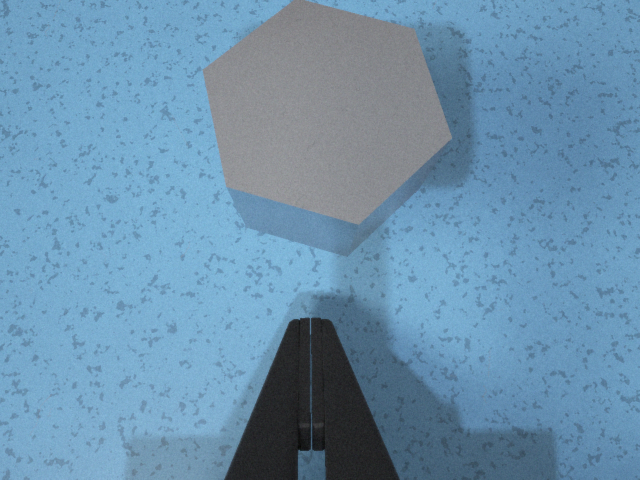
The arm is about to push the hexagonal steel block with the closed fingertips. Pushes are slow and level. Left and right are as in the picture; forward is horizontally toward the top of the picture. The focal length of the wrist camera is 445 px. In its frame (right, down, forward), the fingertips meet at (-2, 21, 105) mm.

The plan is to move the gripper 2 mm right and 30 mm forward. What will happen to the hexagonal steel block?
It slides along with almost no turn.

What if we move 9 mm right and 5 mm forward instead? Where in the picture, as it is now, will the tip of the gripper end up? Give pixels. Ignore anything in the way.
(349, 307)

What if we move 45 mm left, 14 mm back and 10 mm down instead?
(127, 389)

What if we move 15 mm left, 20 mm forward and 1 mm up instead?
(249, 247)

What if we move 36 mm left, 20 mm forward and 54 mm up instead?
(28, 141)

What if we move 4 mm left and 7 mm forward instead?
(293, 299)
